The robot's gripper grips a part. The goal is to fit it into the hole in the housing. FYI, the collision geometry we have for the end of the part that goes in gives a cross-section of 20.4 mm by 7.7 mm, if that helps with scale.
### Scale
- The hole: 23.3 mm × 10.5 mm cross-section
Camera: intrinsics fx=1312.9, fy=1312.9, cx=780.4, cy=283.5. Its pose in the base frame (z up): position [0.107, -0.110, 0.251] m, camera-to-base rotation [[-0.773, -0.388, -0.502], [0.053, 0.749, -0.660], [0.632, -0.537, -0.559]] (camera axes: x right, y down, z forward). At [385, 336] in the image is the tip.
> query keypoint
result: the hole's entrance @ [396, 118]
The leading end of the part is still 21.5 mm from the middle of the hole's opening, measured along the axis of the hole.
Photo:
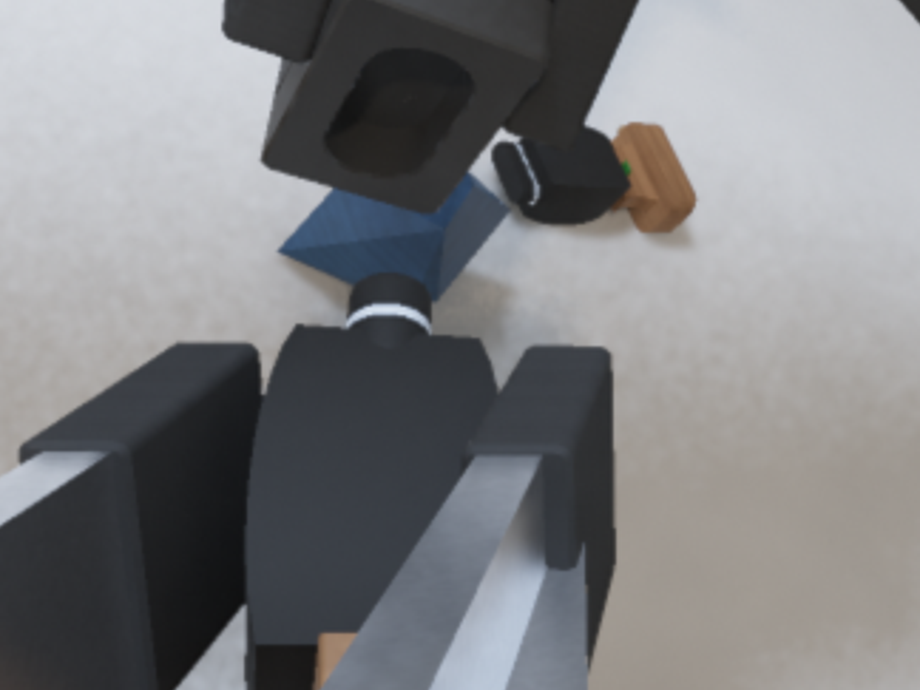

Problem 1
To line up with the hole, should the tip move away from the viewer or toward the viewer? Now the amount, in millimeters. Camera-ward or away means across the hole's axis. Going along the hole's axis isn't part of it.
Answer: 7.1 mm toward

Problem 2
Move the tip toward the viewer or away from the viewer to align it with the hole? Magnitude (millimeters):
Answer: 7.1 mm toward

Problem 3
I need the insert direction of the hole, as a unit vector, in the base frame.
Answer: [0.10, -0.98, 0.17]

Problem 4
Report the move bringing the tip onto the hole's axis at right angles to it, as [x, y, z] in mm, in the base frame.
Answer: [4.4, 1.4, 5.7]

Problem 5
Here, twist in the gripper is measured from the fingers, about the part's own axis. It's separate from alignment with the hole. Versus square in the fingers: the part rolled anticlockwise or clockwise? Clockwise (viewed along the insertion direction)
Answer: clockwise

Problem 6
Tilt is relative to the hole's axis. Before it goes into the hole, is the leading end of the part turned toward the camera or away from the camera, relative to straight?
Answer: away

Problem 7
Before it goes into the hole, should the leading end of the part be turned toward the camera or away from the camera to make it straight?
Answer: toward

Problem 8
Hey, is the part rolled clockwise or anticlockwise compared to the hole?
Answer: anticlockwise

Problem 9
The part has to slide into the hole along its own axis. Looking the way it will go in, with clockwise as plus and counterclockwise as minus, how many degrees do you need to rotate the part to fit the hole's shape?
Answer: +15°

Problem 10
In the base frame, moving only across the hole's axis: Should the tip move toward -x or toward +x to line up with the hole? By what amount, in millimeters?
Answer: 4.4 mm +x

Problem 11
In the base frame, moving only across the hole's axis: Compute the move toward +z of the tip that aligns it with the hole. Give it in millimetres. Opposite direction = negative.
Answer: 5.7

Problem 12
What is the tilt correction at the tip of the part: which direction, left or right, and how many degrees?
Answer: Right, 3°

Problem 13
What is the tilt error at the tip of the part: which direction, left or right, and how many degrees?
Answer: Left, 3°

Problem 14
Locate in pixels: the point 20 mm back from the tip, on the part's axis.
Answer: [373, 510]

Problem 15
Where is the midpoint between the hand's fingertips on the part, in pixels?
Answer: [399, 458]

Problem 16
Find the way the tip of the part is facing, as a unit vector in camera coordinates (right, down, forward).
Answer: [-0.14, -0.75, 0.64]

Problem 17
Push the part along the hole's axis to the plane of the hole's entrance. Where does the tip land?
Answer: [411, 160]

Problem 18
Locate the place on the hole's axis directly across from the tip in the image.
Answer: [369, 300]

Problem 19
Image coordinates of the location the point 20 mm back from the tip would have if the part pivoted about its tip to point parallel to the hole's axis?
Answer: [358, 529]
